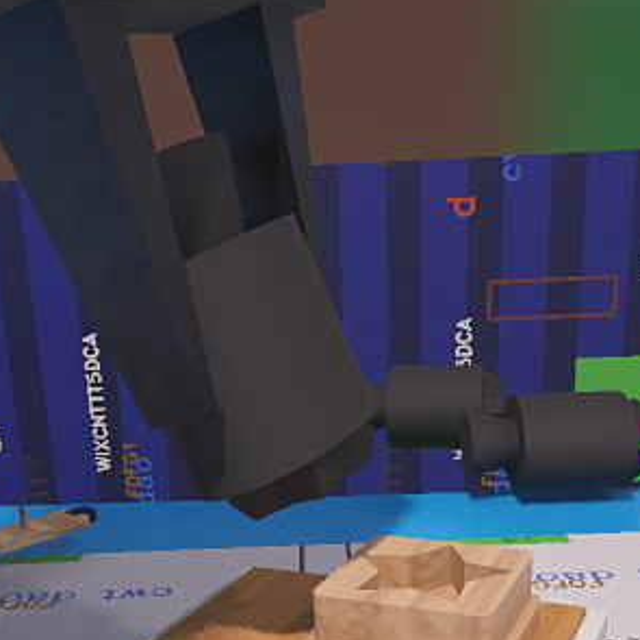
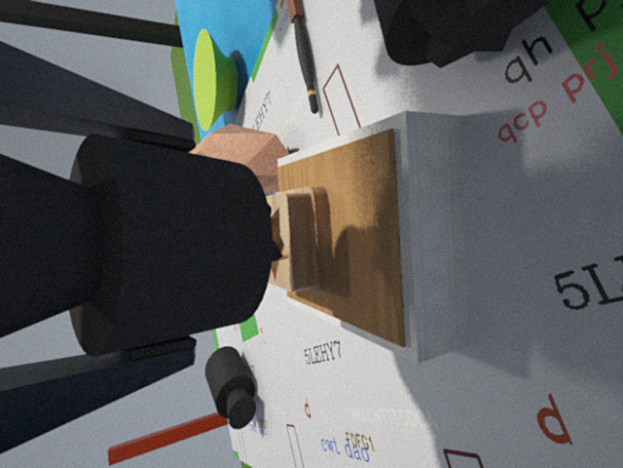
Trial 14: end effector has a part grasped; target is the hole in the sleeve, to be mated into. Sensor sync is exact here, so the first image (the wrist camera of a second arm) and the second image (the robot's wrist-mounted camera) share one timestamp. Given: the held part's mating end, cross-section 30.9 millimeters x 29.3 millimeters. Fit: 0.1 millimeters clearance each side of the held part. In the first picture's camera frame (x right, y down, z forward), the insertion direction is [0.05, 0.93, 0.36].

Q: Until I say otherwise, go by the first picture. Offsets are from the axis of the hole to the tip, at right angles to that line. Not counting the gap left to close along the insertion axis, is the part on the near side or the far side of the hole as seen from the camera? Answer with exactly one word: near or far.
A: far

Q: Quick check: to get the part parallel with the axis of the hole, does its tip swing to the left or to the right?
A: left

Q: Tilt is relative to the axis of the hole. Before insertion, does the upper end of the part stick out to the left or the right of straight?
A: left

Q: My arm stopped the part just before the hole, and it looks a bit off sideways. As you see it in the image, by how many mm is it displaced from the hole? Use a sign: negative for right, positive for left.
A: +22.4 mm

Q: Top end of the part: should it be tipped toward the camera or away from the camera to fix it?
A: toward

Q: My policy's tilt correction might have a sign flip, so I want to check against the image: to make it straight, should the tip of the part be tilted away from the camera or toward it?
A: The tip should be tilted away from the camera.

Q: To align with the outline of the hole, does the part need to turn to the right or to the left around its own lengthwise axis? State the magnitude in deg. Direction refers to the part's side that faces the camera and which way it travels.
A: left, 2°
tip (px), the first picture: (308, 489)
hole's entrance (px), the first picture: (426, 571)
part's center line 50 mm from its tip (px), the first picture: (194, 242)
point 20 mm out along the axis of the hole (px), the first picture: (427, 470)
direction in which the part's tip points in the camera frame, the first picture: [0.42, 0.87, 0.28]
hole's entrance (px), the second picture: (272, 241)
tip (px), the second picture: (255, 242)
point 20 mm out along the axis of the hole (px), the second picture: (221, 246)
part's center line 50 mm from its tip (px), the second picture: (73, 244)
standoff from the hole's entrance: 15.0 mm
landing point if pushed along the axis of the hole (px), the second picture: (297, 237)
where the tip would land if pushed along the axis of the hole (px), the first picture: (311, 562)
